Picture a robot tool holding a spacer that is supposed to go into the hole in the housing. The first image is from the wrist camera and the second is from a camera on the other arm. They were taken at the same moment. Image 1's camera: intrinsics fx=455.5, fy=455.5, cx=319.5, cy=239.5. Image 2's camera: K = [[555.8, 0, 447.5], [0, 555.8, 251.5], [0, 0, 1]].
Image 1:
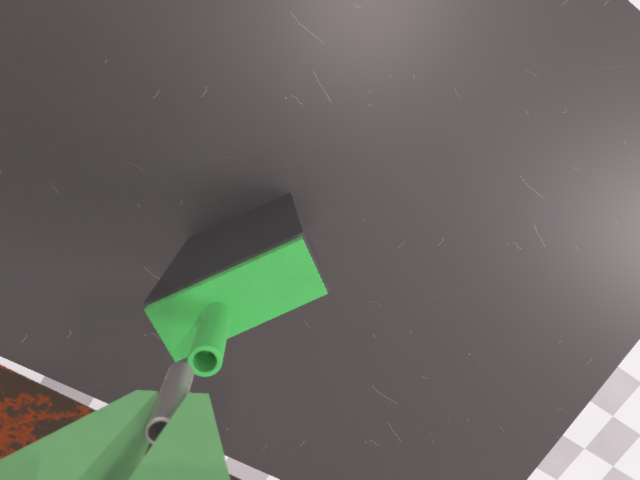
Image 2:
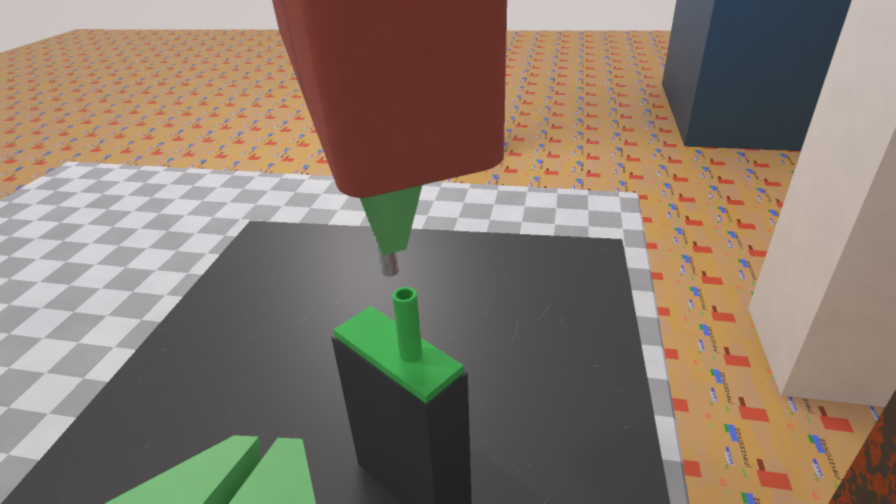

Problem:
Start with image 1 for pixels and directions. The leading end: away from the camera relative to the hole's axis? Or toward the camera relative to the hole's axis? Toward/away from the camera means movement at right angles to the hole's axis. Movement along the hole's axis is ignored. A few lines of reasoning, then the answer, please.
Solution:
Image 1: leading end at (180, 373), hole at (204, 361)
Image 2: leading end at (390, 271), hole at (404, 293)
Let g be the gap along the axis, d the offset away from image 1's camera, and s the offset to the right in image 1
s ≈ -5.7 mm
In image 1 it looks 4.3 mm out along the axis: 0.5 g + 0.87 d + 0.03 s = 4.3
In image 2 it looks 10.0 mm out along the axis: 0.79 g - 0.03 d + 0.61 s = 10.0
Solving: g = 16.9 mm, d = -4.6 mm
Answer: Toward

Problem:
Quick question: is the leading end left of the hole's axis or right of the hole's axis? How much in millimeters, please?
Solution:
5.7 mm left
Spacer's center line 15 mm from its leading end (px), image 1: (170, 403)
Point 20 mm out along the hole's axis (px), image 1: (194, 398)
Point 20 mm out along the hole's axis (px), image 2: (400, 257)
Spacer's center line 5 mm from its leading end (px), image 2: (388, 261)
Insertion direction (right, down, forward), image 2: [0.04, 0.83, 0.56]
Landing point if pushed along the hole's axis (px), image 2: (394, 302)
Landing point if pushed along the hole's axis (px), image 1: (190, 345)

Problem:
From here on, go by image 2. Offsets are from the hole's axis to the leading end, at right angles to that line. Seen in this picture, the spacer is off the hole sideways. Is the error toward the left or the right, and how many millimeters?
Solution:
Toward the left, 4.9 mm
